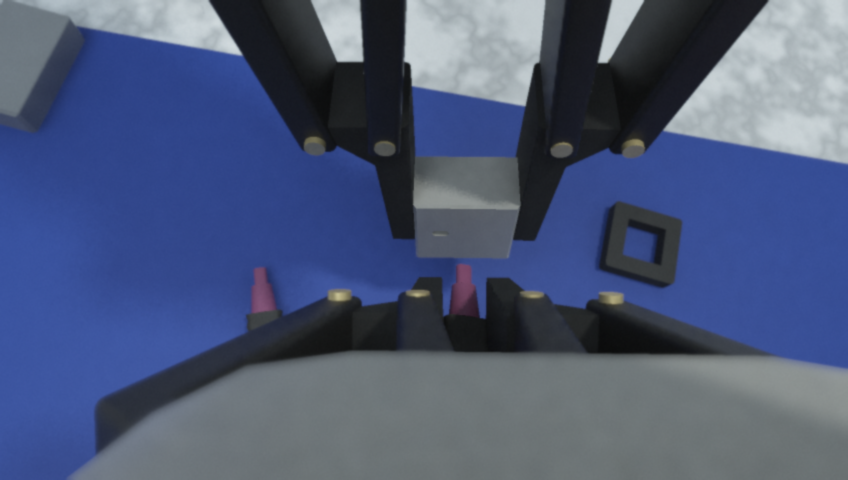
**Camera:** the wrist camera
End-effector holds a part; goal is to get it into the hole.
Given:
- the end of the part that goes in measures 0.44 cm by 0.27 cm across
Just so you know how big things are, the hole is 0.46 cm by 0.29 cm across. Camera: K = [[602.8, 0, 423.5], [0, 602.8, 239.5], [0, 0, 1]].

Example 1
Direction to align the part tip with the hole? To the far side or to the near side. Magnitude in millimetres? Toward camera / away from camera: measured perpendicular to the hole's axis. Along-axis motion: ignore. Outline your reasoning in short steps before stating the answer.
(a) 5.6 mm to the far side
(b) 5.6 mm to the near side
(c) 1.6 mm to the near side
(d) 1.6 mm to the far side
Tip at (463, 266), hole at (440, 233)
Gap along the axis ≈ 7.4 mm
Pushed straight in, it lands at (463, 243)
Its miss has a component of 9.8 px to the far side
Scale that way ≈ 1.76 px/mm
Offset = 9.8 / 1.76 = 5.6 mm
=> b

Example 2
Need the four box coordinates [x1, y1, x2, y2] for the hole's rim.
[432, 230, 448, 236]

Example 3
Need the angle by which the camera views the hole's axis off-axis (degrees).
60 deg

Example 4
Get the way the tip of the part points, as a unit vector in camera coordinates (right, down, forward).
[0.02, -0.87, 0.49]

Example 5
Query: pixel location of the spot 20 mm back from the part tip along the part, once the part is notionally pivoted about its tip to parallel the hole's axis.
(464, 335)
